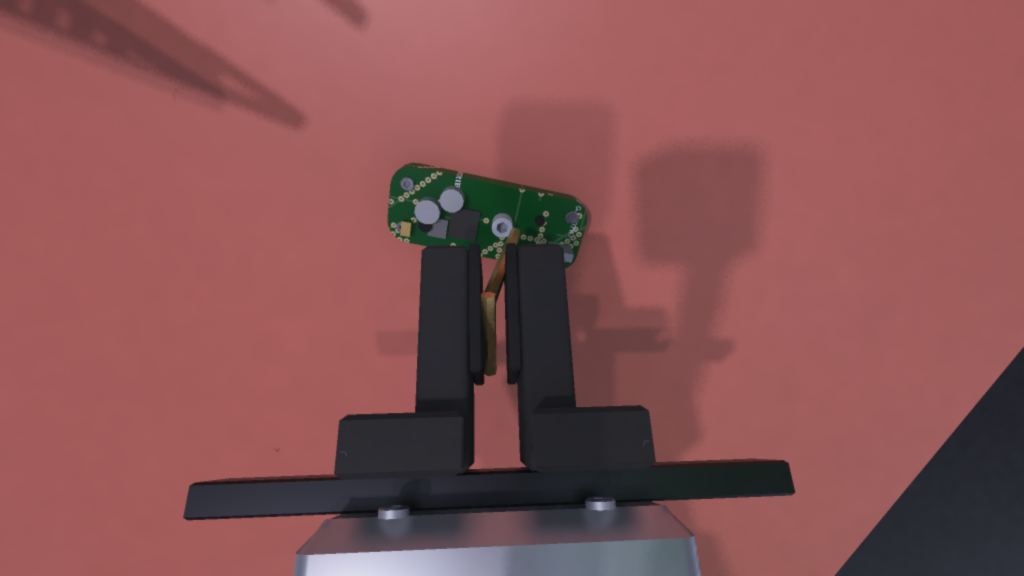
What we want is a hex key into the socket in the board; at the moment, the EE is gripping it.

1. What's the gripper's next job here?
Tilt the hex key's back end 7 degrees right and 3 degrees away from the camera, pivoting on its tip. Twist it 12 degrees clockwise, as seen from its back end. Move the hex key 4 mm left and 2 mm away from the camera. Then slide it straight in.

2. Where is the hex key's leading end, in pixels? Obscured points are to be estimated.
[515, 232]

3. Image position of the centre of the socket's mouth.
[502, 227]

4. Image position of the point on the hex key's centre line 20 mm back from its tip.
[506, 255]

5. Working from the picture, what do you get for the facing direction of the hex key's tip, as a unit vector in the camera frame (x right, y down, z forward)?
[0.12, -0.41, 0.91]

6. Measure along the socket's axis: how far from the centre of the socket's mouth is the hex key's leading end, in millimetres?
8 mm

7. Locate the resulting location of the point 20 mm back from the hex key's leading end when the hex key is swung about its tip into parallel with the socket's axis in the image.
[516, 258]

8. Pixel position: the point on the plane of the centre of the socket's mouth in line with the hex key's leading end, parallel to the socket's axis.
[515, 223]
